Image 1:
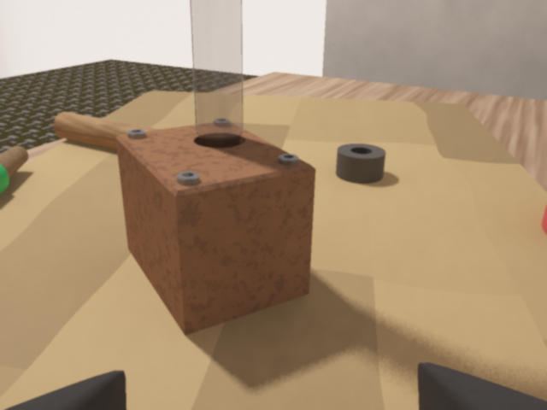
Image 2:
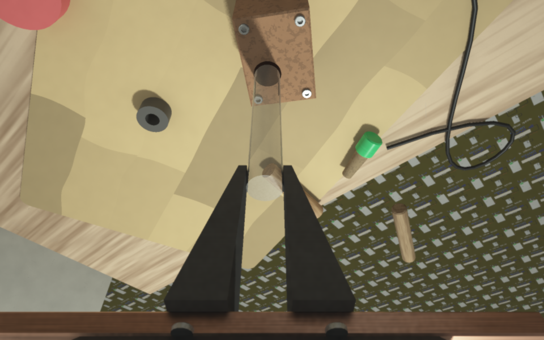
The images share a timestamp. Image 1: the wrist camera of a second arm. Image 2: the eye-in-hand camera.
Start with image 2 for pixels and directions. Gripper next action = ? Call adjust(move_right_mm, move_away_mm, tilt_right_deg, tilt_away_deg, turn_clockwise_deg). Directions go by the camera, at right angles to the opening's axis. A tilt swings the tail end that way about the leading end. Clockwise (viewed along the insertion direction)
adjust(0.1, 0.0, 0, 0, 0)
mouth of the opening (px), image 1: (219, 140)
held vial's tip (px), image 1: (219, 133)
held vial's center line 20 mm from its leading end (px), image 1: (217, 69)
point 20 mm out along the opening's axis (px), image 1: (217, 75)
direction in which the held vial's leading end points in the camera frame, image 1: [-0.02, 0.91, 0.40]
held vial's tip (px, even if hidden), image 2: (267, 75)
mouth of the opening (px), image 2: (267, 74)
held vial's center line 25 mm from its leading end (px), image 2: (266, 99)
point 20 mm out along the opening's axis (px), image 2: (267, 92)
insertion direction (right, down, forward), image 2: [0.00, -0.69, 0.73]
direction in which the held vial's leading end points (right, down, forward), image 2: [0.00, -0.69, 0.73]
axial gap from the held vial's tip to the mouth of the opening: 2.0 mm
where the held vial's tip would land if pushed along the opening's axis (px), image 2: (267, 74)
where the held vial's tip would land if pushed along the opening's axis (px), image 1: (219, 140)
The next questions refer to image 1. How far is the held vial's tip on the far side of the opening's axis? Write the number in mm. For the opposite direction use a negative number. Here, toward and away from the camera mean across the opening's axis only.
0.0
